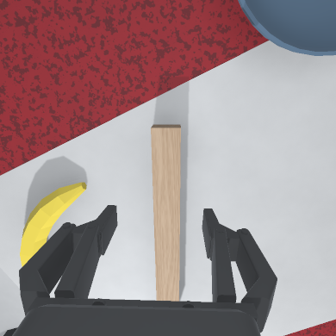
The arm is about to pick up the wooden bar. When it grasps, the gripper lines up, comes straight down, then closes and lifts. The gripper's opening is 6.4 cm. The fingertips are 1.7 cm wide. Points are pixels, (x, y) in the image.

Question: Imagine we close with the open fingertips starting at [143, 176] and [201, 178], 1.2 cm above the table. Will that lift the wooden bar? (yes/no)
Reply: yes
